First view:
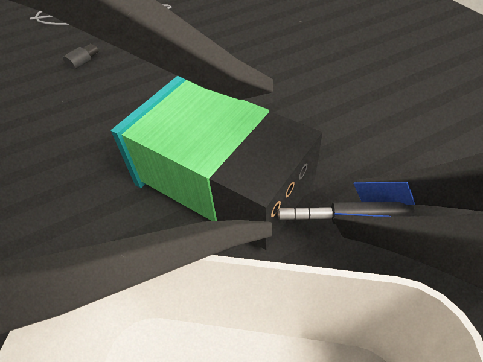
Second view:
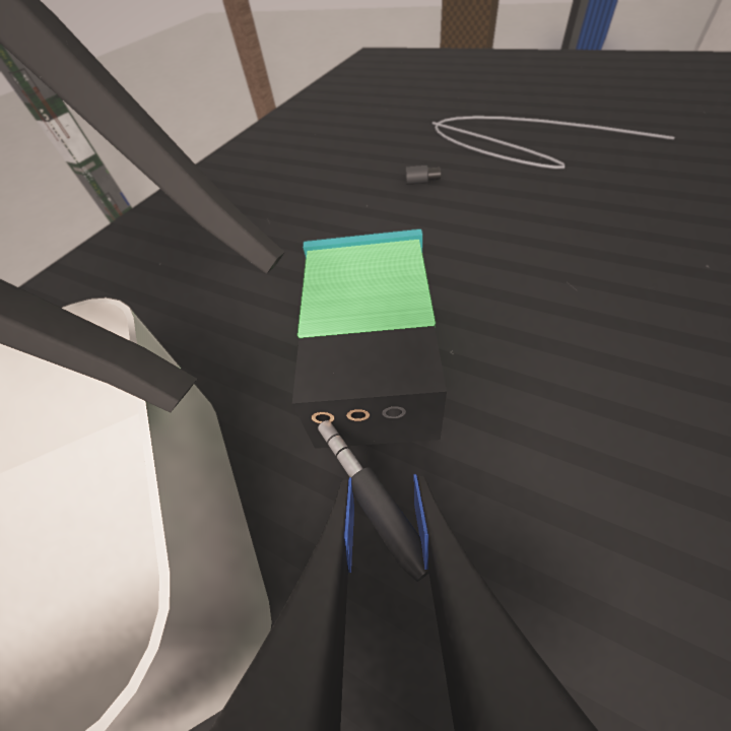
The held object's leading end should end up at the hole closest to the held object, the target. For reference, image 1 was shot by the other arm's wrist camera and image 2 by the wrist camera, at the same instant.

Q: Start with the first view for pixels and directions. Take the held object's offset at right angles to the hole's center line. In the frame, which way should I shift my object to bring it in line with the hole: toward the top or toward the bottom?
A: top

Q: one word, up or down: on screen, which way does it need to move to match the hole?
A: up

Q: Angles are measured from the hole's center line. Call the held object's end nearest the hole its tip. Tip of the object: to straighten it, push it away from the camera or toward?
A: Away

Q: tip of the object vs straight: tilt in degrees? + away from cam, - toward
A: -17°

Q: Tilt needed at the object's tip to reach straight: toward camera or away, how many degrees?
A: Away, 17°

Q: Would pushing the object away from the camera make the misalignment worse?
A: Yes

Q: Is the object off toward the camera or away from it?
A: away

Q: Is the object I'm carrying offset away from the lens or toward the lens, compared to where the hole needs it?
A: It's offset away from the lens.

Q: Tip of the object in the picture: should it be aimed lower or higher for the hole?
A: higher

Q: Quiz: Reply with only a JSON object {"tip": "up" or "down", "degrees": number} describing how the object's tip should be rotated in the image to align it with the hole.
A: {"tip": "up", "degrees": 28}
